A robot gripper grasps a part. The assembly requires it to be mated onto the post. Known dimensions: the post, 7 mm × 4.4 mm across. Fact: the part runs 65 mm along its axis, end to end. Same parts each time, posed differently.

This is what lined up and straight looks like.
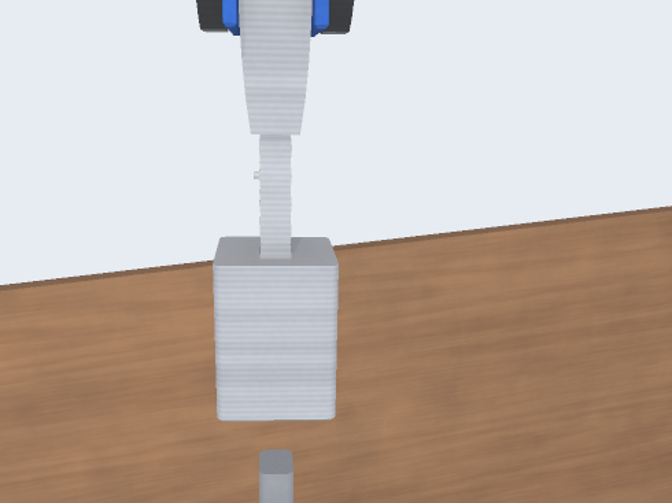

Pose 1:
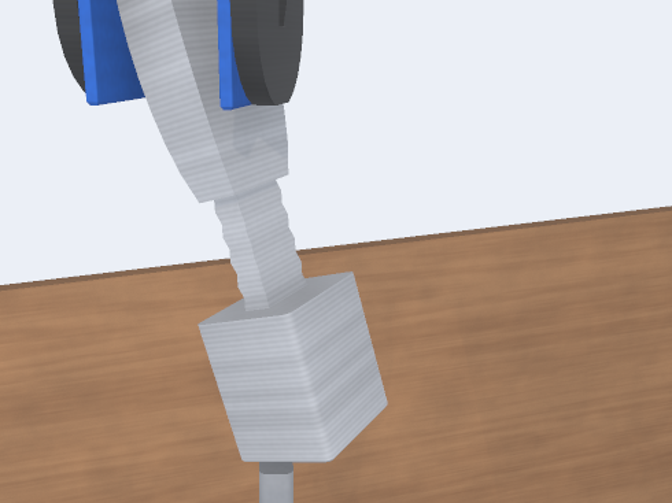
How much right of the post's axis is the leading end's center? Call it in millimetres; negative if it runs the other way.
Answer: 5

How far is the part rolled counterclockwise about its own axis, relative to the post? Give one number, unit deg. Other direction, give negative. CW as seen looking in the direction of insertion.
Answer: -34

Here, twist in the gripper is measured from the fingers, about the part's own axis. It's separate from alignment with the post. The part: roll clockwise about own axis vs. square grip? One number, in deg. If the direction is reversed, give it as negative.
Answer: 18

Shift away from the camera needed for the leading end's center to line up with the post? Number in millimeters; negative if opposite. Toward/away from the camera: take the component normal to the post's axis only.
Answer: -1

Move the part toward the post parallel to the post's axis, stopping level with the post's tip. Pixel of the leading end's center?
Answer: [316, 458]

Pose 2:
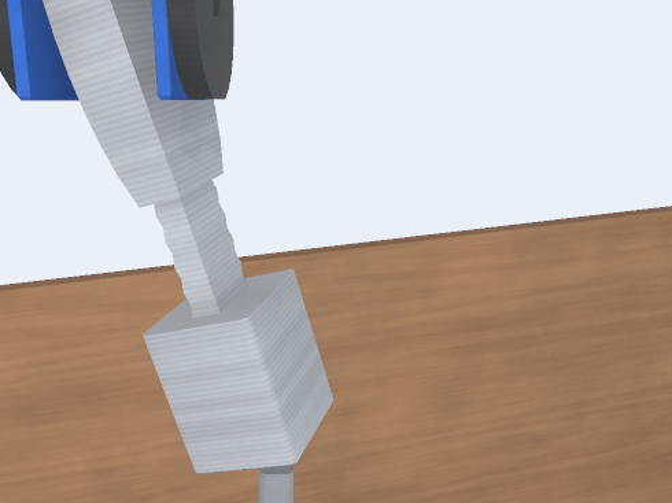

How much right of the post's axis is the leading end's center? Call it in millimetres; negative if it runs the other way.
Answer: -1

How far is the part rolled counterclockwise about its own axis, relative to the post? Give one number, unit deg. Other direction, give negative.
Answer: -21

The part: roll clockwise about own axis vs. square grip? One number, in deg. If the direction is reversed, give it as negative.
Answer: 13

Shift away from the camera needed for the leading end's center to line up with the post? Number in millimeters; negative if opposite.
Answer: 1

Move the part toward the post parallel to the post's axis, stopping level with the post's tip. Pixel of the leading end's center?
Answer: [267, 465]

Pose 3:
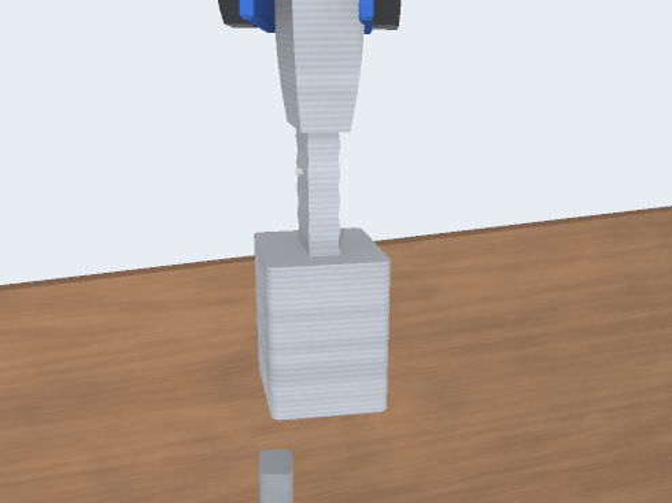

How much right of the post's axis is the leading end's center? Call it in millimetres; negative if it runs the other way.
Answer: 6

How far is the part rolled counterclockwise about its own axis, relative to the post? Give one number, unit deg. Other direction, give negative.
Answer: 6

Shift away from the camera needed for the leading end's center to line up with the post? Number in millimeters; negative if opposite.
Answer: -1

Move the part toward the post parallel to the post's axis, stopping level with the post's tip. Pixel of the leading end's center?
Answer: [318, 459]

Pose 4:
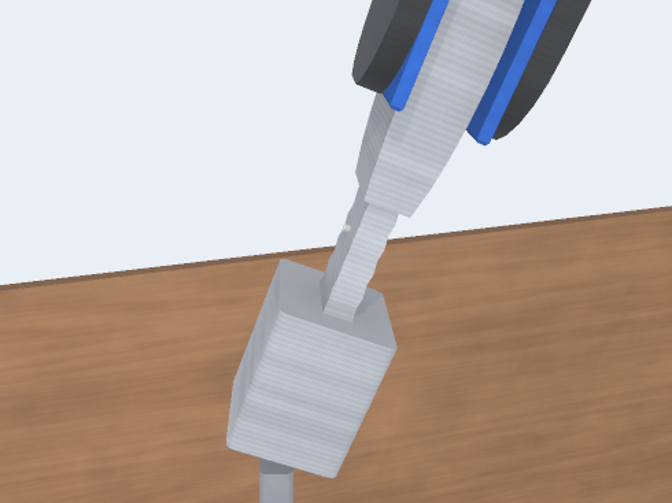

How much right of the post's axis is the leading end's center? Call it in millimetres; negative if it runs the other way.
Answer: 1

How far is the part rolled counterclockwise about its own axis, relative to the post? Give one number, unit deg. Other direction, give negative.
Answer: 0

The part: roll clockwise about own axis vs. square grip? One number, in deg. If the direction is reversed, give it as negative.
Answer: 0

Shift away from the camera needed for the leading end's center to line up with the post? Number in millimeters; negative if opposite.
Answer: 1

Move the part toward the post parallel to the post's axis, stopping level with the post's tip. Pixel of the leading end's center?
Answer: [281, 465]

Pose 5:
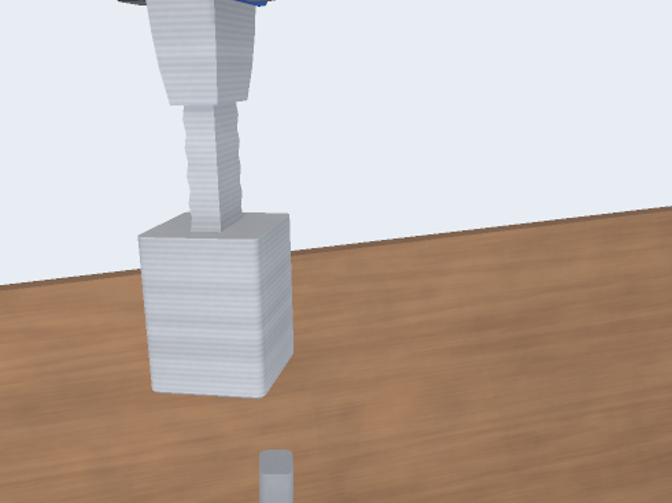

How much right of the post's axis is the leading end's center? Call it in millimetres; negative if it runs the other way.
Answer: -6

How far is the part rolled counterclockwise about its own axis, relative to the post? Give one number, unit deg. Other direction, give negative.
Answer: -15

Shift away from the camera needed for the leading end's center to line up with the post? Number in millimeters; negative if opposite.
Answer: -1

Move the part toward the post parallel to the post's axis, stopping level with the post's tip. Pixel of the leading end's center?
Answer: [229, 459]

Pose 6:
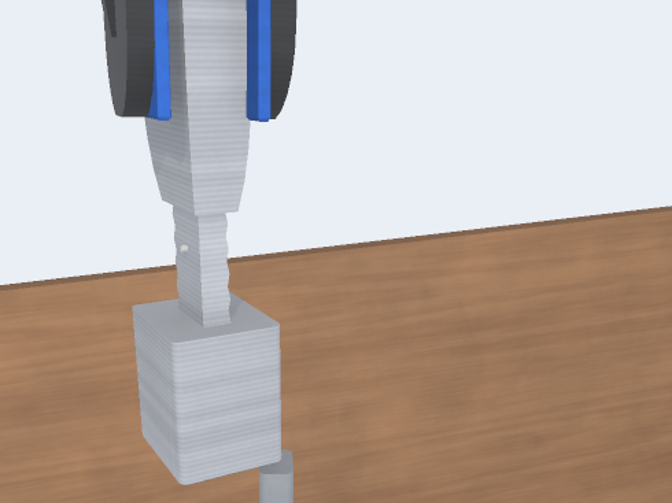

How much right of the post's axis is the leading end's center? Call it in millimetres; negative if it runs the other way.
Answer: -9

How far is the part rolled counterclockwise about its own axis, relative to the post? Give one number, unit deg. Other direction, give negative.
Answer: 25

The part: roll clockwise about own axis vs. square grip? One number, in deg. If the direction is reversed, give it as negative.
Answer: -9

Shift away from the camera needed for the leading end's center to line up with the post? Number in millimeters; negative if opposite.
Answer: -4

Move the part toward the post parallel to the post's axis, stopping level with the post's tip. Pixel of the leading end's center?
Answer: [210, 450]

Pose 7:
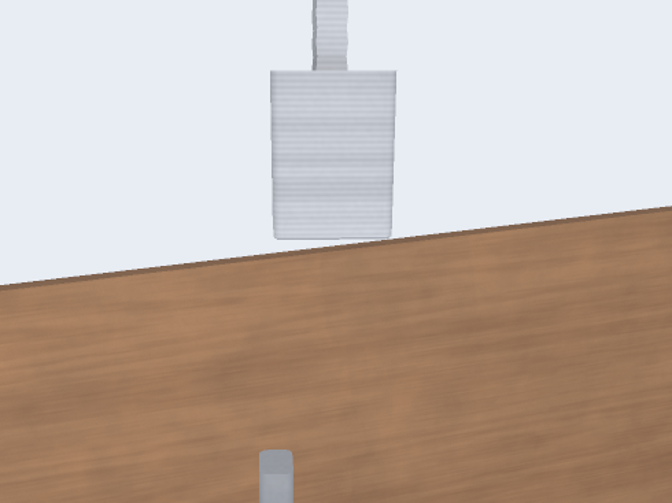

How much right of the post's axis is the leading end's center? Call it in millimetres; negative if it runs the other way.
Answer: 6

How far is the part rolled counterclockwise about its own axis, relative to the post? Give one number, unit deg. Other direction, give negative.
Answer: 0

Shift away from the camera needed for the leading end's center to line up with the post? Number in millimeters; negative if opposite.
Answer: -6

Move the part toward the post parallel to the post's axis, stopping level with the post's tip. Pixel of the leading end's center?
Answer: [324, 440]
